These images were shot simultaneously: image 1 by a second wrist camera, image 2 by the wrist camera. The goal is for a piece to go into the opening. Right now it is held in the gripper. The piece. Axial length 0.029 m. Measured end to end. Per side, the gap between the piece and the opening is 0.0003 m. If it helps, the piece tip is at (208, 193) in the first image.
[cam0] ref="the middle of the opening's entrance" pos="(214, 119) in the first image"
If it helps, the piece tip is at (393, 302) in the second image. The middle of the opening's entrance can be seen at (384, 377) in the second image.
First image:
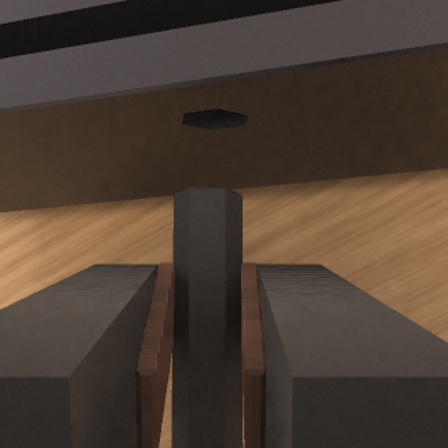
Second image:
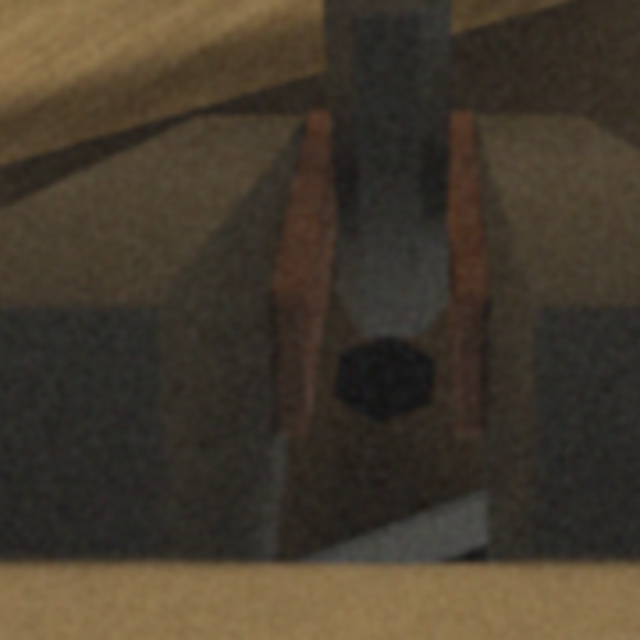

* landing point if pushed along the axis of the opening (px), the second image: (395, 377)
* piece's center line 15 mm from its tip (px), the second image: (390, 147)
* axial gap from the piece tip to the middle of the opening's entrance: 8.5 mm
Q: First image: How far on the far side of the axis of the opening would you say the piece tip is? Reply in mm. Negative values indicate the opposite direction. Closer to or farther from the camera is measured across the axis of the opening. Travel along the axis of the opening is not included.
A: 0.0
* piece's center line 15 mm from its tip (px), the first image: (207, 328)
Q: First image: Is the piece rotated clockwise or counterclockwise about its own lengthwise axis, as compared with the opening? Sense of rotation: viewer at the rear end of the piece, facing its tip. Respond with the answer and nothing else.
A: clockwise
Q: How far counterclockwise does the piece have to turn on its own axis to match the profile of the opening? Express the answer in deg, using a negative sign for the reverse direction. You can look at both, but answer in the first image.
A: 24
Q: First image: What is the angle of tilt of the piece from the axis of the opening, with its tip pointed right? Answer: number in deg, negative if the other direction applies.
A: 0
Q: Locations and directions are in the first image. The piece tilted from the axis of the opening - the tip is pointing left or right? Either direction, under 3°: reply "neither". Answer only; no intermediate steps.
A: neither
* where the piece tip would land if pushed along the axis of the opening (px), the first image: (208, 119)
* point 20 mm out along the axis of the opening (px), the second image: (379, 185)
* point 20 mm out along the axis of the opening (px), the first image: (214, 296)
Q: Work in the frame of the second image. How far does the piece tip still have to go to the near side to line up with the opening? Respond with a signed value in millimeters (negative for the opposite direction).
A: 0.0
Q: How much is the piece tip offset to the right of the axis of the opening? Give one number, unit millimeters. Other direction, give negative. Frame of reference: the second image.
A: 0.7
